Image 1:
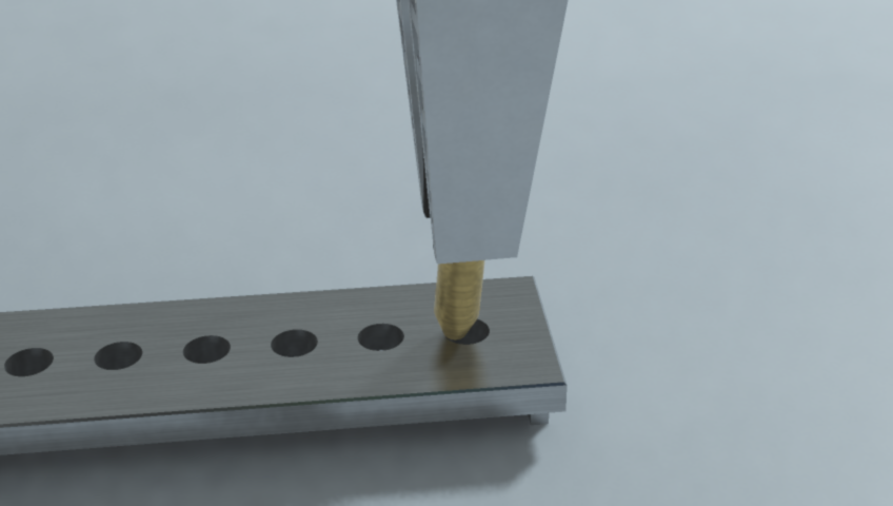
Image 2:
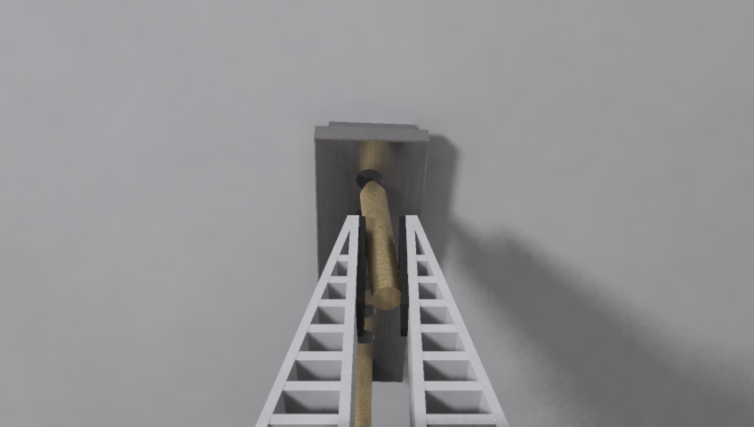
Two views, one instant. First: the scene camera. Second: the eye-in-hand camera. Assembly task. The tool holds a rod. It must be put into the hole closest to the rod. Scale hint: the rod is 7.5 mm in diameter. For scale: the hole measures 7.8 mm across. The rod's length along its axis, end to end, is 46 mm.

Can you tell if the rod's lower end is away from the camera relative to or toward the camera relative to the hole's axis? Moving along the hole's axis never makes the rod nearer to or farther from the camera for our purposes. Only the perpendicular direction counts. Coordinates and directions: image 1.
Toward
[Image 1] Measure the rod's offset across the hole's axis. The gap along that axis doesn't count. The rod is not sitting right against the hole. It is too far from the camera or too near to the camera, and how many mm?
Too near to the camera, by 0.9 mm.
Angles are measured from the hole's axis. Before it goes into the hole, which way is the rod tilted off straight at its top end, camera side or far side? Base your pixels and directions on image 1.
Camera side
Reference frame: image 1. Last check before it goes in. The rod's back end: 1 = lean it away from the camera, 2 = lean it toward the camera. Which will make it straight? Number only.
1
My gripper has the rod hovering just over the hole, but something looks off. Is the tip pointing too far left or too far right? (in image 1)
Too far left.
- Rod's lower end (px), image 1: (454, 332)
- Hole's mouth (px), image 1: (466, 330)
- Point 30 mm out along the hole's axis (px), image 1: (465, 172)
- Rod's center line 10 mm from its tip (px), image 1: (459, 285)
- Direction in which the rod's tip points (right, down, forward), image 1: [-0.07, 0.80, 0.59]
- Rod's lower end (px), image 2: (371, 186)
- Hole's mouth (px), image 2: (369, 179)
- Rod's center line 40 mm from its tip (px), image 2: (384, 281)
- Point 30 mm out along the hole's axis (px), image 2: (368, 254)
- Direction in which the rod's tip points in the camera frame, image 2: [-0.09, -0.61, 0.79]
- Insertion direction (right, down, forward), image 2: [0.00, -0.67, 0.75]
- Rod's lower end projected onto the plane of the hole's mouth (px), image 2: (371, 185)
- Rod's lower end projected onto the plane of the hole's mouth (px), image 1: (454, 334)
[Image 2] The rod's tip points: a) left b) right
a
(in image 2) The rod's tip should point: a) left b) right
b
